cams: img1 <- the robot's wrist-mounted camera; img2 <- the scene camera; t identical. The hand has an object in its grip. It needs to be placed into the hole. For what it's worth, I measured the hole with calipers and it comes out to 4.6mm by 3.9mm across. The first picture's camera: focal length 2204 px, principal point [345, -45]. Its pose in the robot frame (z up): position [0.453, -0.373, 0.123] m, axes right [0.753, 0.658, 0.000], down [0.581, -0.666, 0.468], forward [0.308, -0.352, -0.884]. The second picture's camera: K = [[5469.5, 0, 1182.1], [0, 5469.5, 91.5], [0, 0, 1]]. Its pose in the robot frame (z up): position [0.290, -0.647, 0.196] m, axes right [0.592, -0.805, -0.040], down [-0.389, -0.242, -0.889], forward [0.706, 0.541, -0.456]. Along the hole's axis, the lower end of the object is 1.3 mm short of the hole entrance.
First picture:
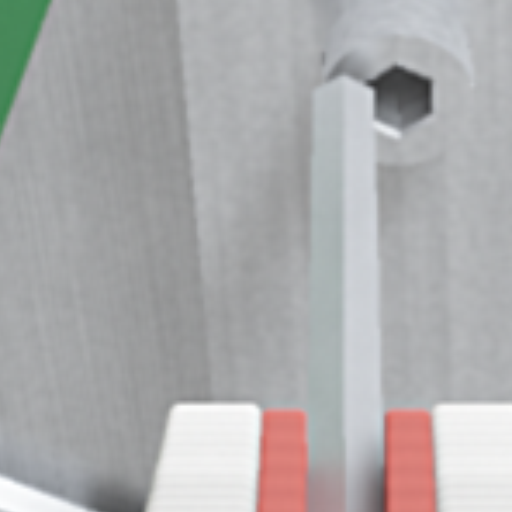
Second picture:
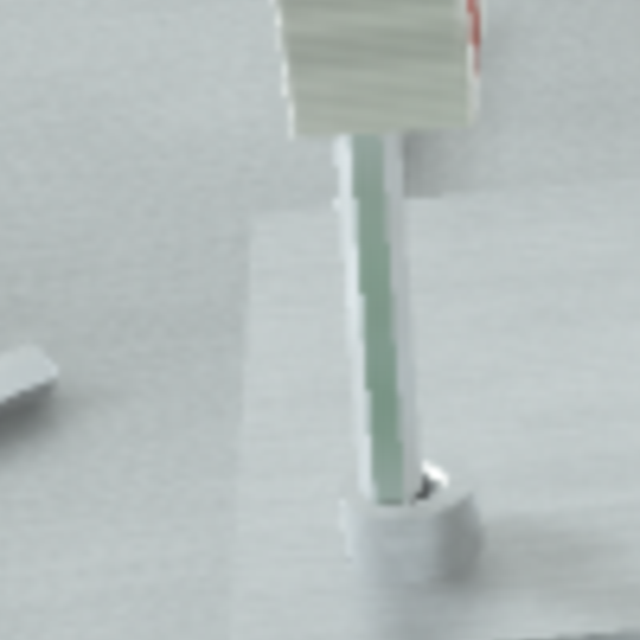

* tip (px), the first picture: [343, 101]
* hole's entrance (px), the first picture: [398, 101]
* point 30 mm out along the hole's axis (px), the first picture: [412, 445]
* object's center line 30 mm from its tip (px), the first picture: [345, 476]
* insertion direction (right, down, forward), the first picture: [0.00, -0.47, 0.88]
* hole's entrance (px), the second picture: [407, 483]
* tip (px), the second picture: [391, 492]
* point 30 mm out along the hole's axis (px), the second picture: [356, 69]
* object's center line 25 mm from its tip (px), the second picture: [368, 145]
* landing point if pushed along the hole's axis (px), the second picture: [393, 510]
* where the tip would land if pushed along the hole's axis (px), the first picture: [343, 89]
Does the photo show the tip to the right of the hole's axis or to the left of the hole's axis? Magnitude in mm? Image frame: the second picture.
left, 1.1 mm
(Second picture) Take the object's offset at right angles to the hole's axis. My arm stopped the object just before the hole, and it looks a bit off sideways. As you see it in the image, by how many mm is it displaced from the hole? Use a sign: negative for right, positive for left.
+1.1 mm
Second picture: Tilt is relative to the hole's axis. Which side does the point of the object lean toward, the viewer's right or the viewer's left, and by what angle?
The viewer's left, 3°
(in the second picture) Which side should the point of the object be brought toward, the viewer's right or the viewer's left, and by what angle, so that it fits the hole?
The viewer's right, 3°
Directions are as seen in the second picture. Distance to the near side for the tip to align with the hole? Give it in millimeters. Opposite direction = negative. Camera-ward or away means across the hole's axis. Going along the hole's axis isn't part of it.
-3.1
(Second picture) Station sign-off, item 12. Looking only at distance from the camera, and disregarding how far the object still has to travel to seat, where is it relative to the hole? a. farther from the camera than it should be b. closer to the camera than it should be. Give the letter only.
b
